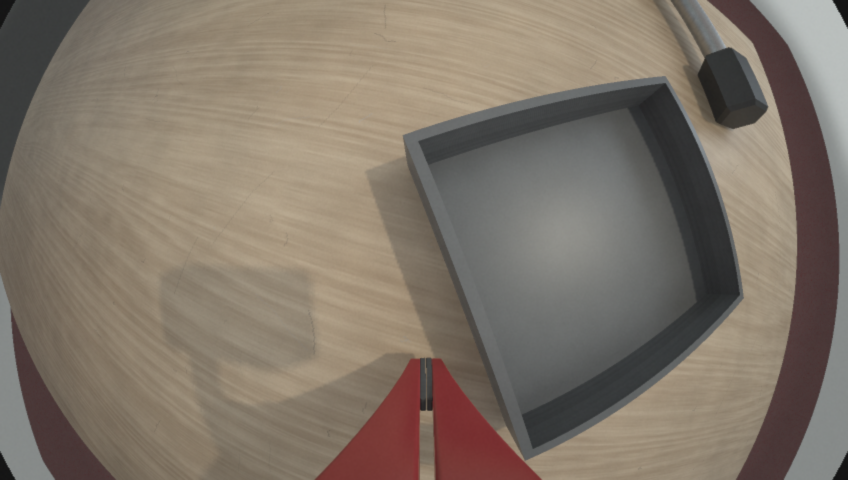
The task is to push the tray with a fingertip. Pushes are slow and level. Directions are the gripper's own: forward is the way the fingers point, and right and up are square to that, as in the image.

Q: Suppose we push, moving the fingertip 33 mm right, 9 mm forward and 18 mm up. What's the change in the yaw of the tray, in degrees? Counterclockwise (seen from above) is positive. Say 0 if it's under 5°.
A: 0

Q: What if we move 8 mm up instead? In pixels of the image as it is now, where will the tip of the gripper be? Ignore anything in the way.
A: [425, 347]

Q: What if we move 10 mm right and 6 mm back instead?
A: [456, 374]

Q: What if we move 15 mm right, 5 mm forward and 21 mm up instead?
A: [471, 309]
